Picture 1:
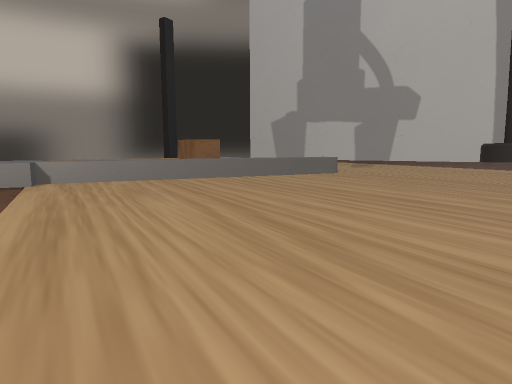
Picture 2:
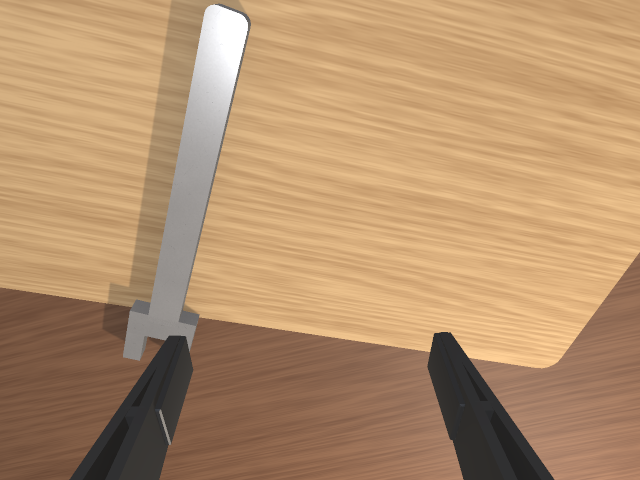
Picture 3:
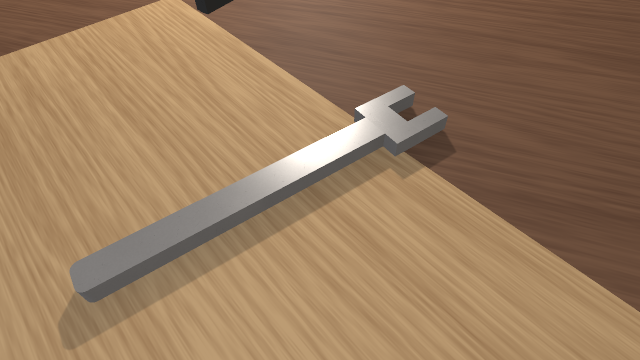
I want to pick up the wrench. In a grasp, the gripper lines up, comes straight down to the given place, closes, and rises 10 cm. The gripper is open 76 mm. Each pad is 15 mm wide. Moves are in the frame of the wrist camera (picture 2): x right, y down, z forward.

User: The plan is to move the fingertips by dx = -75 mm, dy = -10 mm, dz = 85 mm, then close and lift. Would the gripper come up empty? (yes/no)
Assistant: no

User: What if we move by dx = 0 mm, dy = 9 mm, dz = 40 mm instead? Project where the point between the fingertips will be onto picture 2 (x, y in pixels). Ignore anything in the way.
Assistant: (313, 347)

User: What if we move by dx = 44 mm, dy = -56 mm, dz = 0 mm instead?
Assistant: (451, 175)

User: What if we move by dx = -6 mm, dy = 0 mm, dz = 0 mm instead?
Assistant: (291, 351)

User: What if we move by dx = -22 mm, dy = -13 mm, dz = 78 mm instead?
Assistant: (270, 284)

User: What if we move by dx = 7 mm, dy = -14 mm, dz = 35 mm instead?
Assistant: (330, 294)

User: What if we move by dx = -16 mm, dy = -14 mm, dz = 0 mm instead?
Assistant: (261, 307)

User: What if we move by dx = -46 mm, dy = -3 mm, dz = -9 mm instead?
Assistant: (156, 350)
